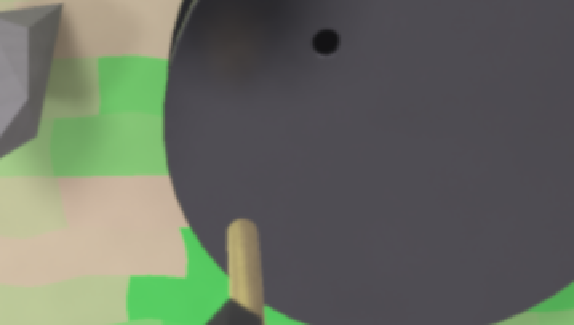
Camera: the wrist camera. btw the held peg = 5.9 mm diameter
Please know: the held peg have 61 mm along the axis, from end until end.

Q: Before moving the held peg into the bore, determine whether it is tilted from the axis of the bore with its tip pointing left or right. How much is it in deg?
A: 0°

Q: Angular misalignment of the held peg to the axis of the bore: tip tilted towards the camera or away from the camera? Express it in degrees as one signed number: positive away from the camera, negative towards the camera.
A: 0

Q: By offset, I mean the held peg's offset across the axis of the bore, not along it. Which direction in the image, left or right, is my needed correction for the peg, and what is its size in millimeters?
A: Right, 23.0 mm

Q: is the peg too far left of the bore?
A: yes

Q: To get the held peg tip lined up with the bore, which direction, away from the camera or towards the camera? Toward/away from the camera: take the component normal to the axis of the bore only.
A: Towards

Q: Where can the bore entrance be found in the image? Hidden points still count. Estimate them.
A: (326, 43)

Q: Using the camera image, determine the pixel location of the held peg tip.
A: (242, 232)

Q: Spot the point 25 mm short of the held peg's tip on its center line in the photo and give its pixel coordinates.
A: (246, 299)

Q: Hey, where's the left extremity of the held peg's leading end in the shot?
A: (227, 235)

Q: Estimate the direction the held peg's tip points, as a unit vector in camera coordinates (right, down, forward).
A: [0.02, -0.51, 0.86]

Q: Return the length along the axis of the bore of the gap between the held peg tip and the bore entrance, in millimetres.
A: 44.1 mm

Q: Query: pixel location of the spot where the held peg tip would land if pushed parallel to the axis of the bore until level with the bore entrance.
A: (238, 143)
